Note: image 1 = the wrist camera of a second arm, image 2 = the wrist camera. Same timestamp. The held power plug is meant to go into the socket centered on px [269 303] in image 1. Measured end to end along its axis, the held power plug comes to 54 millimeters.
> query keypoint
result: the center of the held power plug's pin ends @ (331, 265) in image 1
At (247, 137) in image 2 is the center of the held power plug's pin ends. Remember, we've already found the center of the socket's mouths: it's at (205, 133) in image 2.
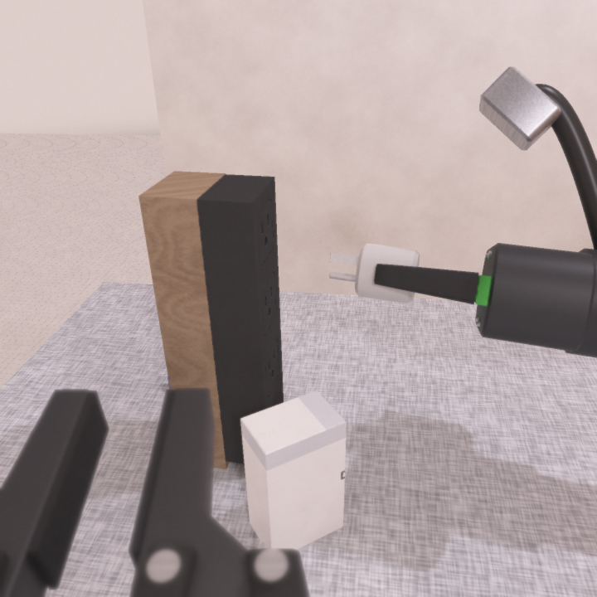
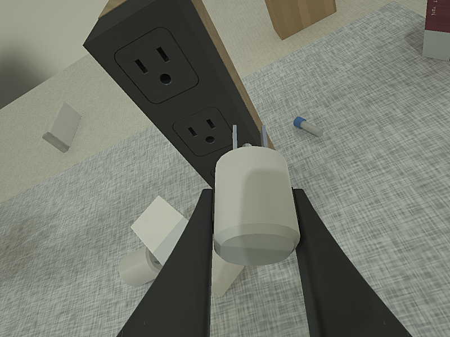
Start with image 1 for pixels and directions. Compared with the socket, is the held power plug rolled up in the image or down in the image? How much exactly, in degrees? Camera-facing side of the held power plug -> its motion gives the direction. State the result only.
up, 26°
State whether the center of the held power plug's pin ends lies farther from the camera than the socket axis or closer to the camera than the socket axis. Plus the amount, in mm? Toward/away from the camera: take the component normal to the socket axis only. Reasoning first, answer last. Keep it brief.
Image 1: leading end at (331, 265), socket at (269, 303)
Image 2: leading end at (247, 137), socket at (205, 133)
Let g be the gap along the axis, d the offset away from image 1's camera, and s the offset downward in image 1
s ≈ -27.4 mm
In image 1 it looks 37.2 mm out along the axis: 0.97 g + 0.25 d + 0.01 s = 37.2
In image 2 it looks 19.5 mm across the axis (right is positive): 1.0 d - 0.01 s = 19.5
Solving: g = 33.7 mm, d = 19.2 mm
=> farther, 19.2 mm
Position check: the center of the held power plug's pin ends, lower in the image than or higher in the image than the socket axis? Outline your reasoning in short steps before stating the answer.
Leading end at (331, 265), socket at (269, 303)
Gap along the axis ≈ 33.8 mm
Pushed straight in, it lands at (280, 261)
Its miss has a component of 42.6 px up in the image
Scale that way ≈ 1.56 px/mm
Offset = 42.6 / 1.56 = 27.3 mm
=> higher
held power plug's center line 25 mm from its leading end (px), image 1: (369, 271)
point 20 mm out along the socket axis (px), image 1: (300, 306)
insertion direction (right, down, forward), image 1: [-0.98, -0.09, 0.20]
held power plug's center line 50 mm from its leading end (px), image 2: (255, 239)
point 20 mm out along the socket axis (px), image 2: (206, 157)
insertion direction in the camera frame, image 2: [-0.07, -0.75, 0.65]
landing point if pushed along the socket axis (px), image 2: (240, 95)
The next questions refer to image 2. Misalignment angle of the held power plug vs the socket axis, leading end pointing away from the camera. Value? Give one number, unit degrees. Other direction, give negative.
-3
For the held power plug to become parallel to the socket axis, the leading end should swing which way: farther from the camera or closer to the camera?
farther
